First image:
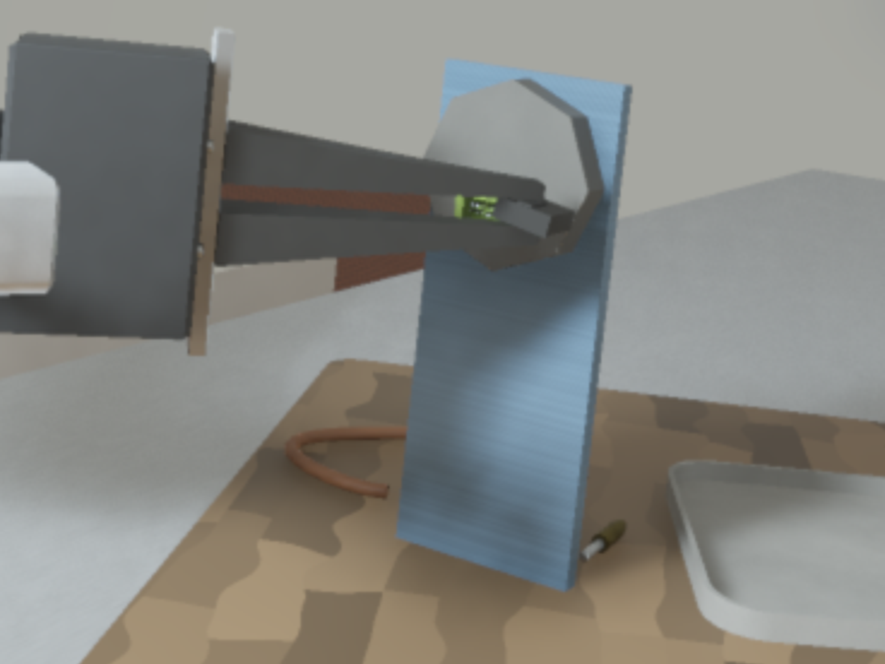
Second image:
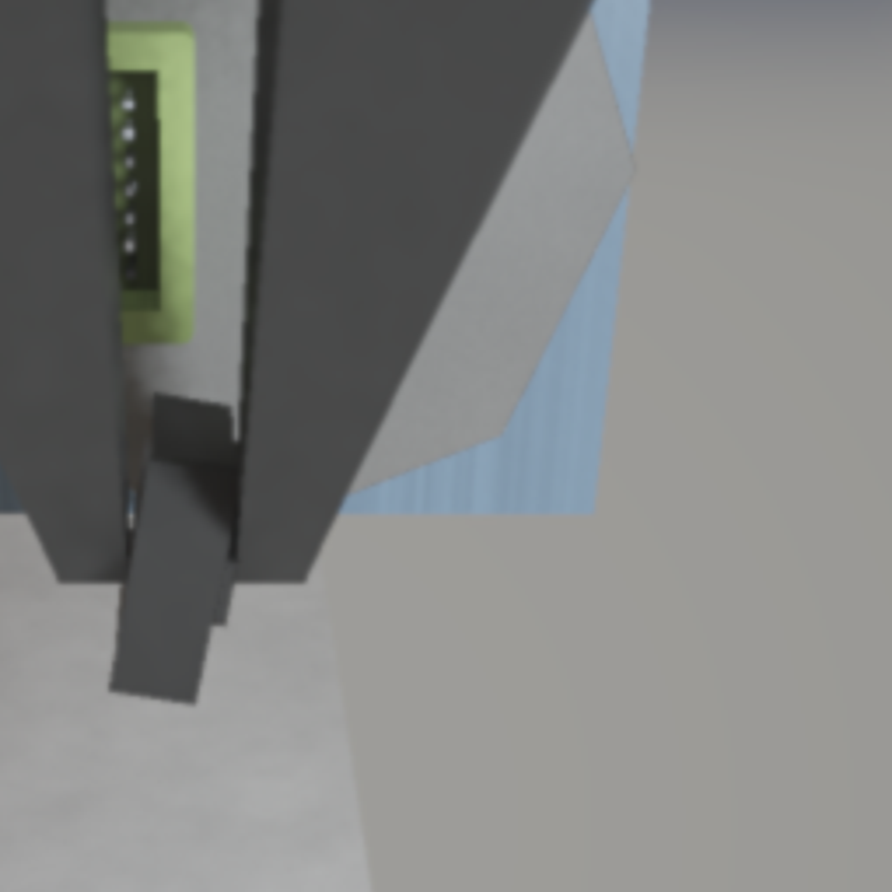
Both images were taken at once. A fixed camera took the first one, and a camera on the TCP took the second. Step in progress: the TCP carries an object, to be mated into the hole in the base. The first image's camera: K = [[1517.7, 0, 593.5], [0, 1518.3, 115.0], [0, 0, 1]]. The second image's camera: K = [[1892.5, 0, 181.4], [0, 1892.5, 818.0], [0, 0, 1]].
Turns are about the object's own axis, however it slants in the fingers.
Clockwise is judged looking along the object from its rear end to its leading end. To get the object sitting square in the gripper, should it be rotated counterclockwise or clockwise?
Counterclockwise
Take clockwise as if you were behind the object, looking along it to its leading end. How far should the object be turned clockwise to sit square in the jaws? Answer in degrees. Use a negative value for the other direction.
-10
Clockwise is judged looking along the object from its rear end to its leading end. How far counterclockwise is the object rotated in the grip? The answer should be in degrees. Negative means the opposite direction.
-10
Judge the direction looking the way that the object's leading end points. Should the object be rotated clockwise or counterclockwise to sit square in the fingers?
Counterclockwise
